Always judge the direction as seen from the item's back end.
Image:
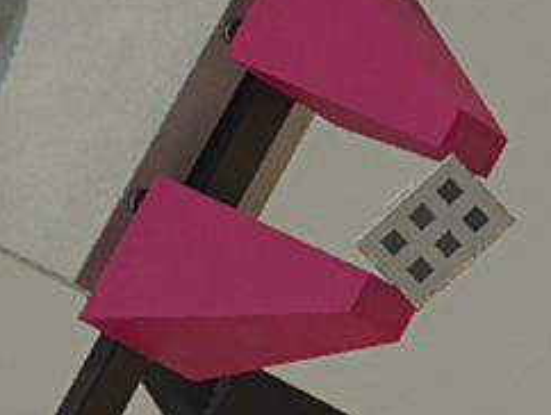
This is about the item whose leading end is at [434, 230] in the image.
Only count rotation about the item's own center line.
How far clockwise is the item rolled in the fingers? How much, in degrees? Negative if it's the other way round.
-19
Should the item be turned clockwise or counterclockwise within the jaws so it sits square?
clockwise
